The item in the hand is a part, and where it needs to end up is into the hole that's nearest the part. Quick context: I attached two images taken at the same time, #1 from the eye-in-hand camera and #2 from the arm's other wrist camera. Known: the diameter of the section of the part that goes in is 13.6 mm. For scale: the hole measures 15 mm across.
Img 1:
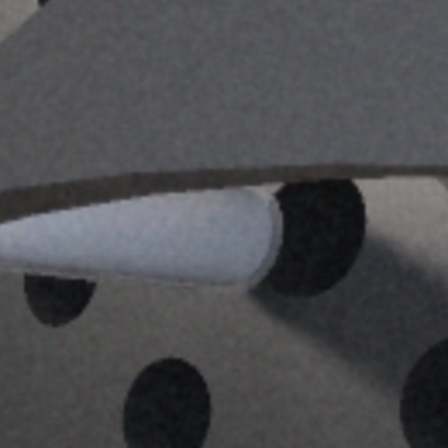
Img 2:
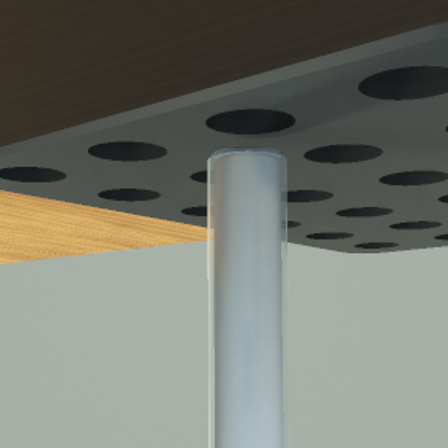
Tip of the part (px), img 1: (240, 238)
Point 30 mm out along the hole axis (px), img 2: (252, 302)
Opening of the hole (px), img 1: (309, 233)
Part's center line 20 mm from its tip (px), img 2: (247, 269)
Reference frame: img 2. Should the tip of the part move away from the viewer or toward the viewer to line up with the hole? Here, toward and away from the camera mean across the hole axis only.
Toward
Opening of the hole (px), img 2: (250, 122)
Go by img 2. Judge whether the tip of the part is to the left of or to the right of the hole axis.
Left
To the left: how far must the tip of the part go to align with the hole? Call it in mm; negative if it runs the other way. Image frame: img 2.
-0.6
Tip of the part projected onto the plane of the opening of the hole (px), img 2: (246, 132)
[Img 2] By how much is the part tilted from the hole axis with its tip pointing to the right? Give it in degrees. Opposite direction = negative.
0
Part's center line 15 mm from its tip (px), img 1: (146, 226)
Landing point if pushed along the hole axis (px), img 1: (264, 242)
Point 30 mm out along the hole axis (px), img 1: (114, 206)
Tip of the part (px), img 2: (247, 155)
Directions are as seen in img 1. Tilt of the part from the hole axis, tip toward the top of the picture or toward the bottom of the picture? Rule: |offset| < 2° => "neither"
neither
